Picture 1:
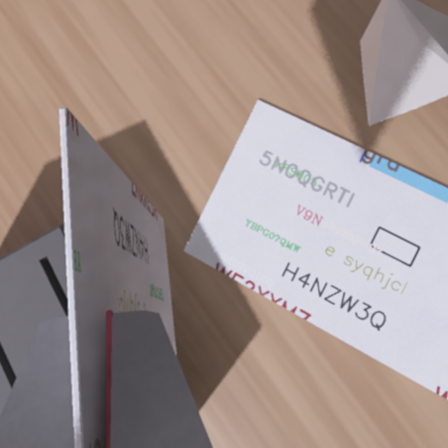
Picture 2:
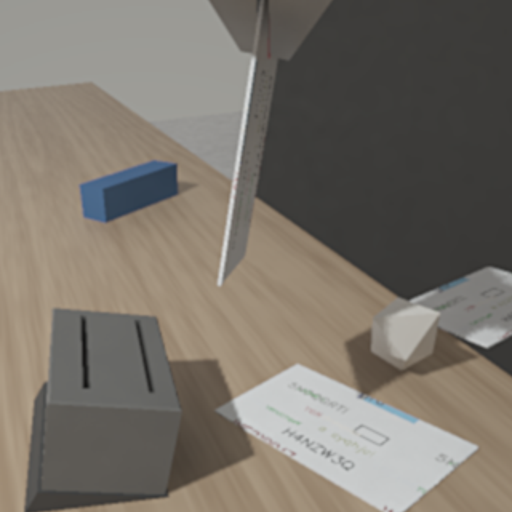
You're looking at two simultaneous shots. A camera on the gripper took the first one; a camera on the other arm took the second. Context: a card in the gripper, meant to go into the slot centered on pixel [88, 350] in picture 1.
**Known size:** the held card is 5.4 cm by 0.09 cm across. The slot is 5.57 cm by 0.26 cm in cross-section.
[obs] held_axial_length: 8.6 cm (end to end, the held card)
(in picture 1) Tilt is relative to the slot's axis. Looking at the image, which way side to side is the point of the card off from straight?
Right
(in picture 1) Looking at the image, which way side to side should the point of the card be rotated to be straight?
Left
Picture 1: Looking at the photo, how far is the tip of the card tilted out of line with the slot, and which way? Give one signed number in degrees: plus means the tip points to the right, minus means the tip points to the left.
5°
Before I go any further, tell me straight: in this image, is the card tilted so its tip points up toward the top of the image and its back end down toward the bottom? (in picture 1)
No
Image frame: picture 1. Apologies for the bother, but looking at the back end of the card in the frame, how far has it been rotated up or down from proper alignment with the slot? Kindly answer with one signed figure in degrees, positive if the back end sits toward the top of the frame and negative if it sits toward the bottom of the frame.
+7°
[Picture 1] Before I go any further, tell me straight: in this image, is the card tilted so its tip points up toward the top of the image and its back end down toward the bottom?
No
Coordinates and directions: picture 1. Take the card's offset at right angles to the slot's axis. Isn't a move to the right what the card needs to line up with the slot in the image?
No
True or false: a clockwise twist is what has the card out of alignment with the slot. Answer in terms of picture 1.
True
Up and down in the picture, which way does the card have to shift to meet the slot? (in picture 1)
Down
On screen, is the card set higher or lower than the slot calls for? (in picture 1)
higher
